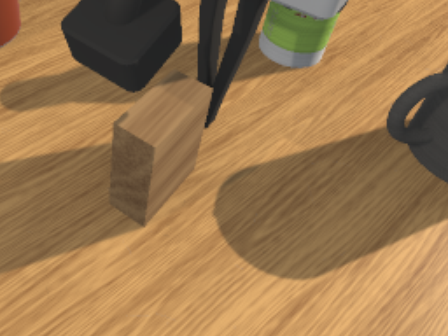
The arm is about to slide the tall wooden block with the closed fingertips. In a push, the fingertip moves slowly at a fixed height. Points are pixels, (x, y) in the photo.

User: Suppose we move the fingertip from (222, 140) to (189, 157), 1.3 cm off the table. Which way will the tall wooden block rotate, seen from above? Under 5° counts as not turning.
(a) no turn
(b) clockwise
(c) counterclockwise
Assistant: a

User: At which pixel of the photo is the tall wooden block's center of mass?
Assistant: (158, 148)
